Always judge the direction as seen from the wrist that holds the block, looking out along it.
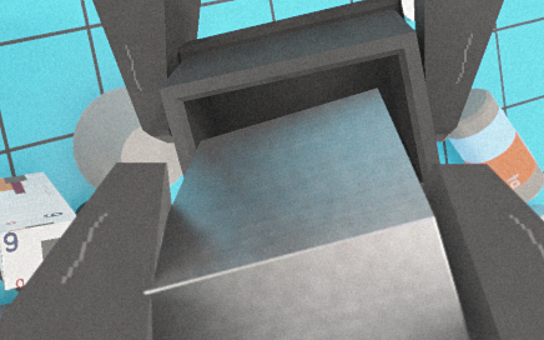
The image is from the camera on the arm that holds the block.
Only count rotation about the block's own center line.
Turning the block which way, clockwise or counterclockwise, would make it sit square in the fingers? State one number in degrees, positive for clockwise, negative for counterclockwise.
19
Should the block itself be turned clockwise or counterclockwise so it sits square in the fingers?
clockwise
